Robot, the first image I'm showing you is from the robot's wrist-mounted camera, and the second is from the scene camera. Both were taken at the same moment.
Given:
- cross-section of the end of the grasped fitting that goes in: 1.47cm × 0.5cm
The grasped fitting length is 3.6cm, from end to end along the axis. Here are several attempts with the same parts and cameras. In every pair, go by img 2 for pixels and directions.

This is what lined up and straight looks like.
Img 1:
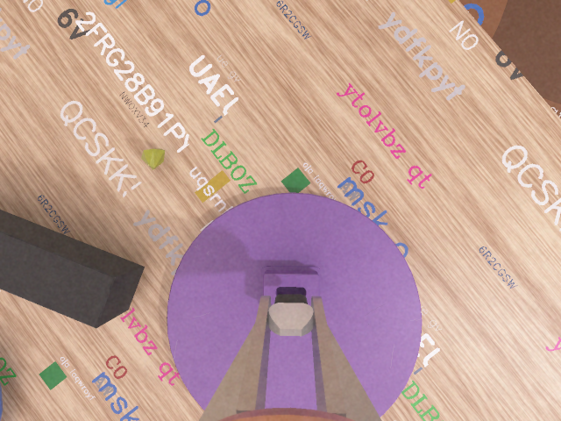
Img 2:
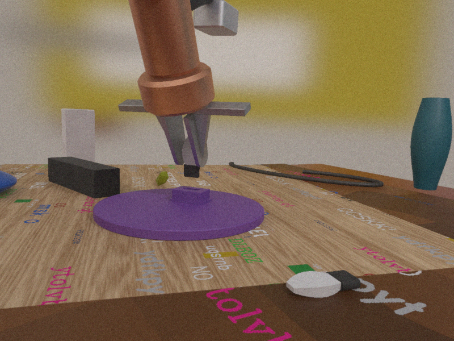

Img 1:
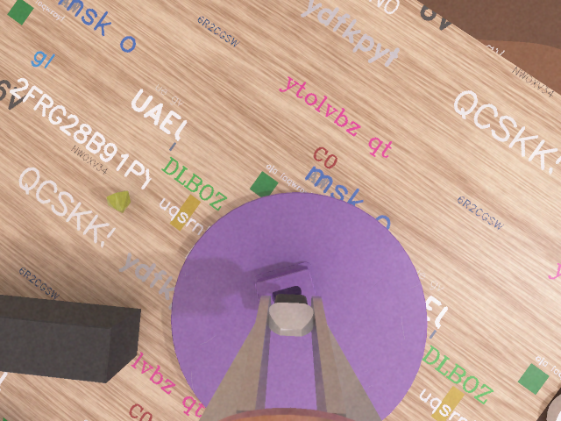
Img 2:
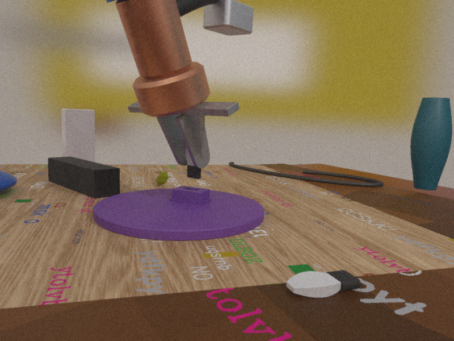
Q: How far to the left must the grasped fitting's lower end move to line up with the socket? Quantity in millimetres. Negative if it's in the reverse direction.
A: 2.1
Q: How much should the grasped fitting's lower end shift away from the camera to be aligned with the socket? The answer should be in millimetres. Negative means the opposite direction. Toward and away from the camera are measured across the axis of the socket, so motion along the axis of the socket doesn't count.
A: 1.1
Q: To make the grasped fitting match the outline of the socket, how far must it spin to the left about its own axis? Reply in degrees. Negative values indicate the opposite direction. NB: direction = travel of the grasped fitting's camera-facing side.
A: -17
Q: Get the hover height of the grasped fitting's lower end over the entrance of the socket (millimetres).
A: 10.4 mm
